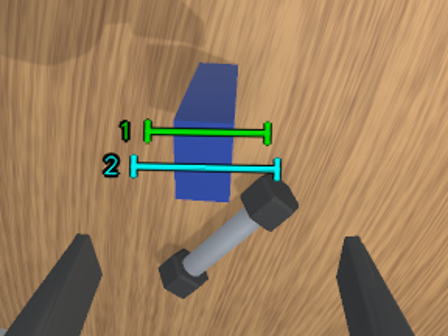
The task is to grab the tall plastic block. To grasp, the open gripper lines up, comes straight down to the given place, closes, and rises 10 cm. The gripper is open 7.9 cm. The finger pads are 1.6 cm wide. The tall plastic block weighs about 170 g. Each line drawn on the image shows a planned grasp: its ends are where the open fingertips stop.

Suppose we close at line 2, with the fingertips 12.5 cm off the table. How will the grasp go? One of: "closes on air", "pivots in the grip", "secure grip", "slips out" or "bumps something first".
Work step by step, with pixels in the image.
Open fingertips: [133, 166] and [277, 169]
Way in: clear.
Between the pads: nothing. They close 0.4 cm short of it.
Answer: closes on air
